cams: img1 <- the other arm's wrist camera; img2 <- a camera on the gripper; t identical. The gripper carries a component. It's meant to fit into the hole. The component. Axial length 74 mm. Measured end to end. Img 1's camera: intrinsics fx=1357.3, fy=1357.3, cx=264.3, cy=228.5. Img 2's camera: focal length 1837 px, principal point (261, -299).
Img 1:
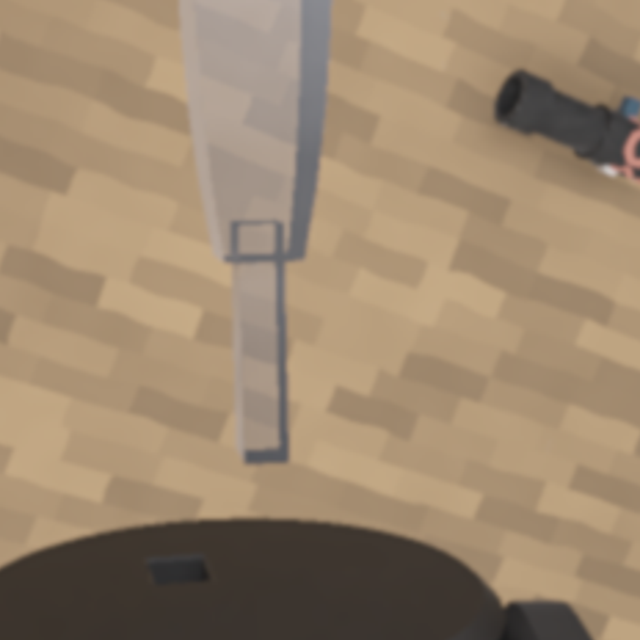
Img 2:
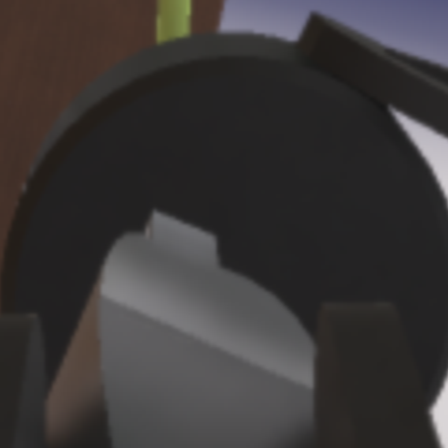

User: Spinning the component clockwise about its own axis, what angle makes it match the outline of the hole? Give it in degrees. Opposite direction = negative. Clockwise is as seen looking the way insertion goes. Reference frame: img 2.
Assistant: -2
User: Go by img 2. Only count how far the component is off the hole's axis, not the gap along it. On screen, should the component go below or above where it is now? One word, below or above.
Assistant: below
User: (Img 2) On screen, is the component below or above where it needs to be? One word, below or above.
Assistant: above
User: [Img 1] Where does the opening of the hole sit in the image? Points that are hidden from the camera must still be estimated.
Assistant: (179, 569)
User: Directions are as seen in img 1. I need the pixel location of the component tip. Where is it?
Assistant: (262, 456)
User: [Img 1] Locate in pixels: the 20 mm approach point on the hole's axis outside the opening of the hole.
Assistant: (172, 329)
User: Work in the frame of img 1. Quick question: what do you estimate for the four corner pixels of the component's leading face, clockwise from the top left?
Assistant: (236, 450), (279, 447), (289, 463), (244, 465)
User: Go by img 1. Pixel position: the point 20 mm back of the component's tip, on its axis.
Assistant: (256, 221)
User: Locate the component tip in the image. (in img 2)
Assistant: (175, 242)
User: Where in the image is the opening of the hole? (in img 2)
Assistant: (166, 304)
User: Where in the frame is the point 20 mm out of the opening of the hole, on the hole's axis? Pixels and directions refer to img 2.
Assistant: (167, 372)
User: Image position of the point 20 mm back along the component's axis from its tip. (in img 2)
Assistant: (177, 305)
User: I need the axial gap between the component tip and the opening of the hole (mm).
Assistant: 8.5
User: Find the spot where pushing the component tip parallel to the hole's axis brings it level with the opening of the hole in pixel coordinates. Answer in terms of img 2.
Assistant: (175, 220)
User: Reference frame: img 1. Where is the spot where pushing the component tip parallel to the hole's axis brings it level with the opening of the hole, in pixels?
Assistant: (264, 555)
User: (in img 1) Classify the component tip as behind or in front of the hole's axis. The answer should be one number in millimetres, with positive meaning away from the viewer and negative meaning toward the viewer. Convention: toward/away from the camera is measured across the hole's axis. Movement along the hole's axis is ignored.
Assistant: 3.0
